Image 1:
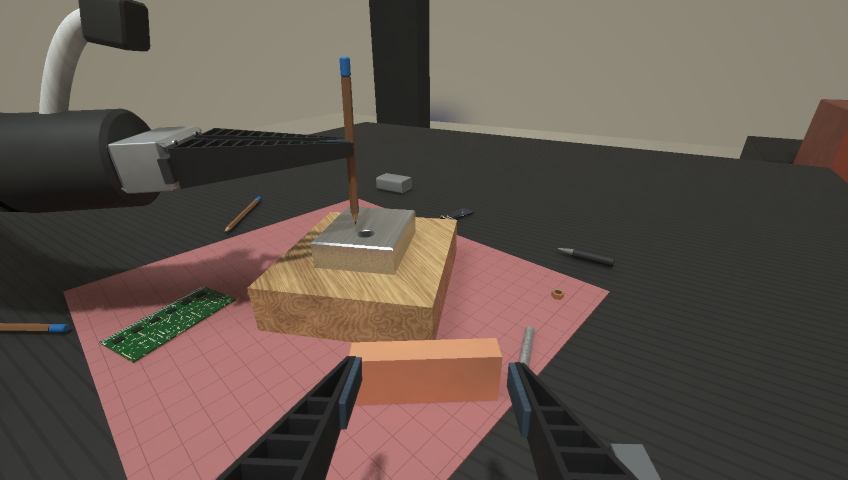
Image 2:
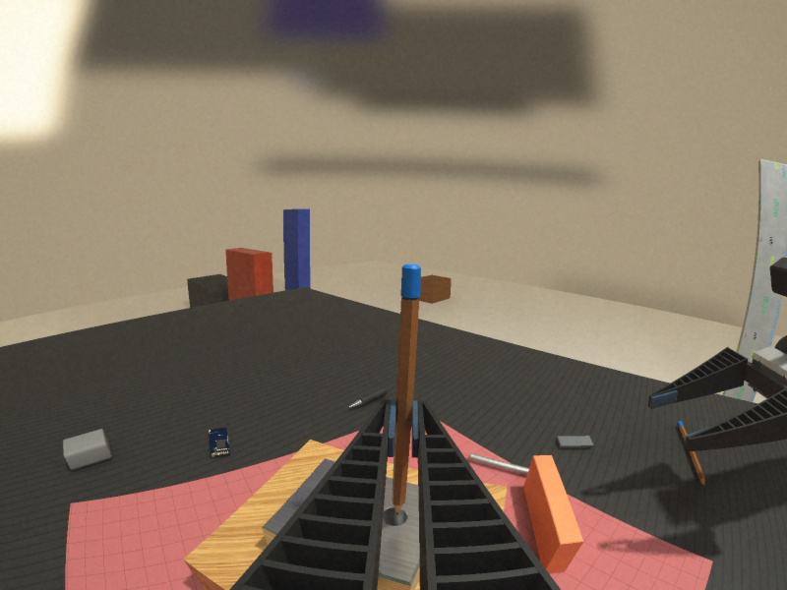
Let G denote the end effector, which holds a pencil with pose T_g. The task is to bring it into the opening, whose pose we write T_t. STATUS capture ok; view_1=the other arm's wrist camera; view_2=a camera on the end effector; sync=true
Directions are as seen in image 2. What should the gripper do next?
Move the pencil 8 mm away from the camera. Then guide it straight in.
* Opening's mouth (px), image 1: [365, 233]
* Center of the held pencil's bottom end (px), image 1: [355, 224]
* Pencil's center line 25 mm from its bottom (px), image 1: [353, 196]
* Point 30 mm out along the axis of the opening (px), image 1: [362, 200]
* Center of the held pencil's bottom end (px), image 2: [397, 514]
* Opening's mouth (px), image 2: [394, 515]
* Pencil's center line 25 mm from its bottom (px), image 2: [399, 481]
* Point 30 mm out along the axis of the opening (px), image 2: [395, 479]
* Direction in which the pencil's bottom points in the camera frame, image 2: [-0.04, 0.98, 0.20]
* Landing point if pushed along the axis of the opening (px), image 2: [396, 526]
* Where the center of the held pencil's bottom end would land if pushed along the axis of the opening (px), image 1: [356, 235]
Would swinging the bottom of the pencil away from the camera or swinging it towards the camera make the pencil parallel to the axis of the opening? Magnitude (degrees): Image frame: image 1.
1 degree towards
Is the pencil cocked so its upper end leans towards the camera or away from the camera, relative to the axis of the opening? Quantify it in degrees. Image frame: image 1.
1 degree towards
